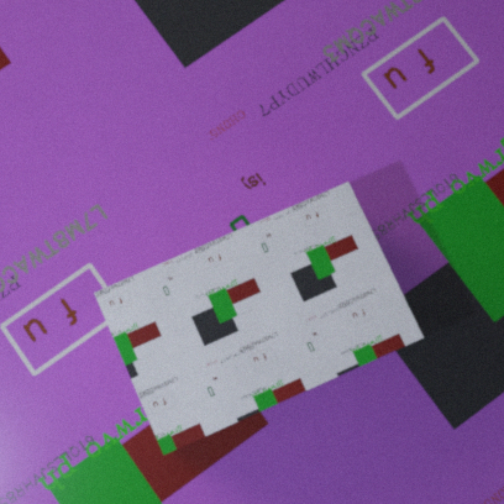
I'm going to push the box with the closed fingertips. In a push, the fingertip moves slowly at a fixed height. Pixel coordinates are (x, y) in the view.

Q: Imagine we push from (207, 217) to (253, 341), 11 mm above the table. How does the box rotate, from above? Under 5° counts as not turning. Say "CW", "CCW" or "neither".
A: neither

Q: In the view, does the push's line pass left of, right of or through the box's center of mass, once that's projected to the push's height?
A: Through it

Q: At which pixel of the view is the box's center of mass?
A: (252, 318)

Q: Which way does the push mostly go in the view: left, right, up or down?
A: down
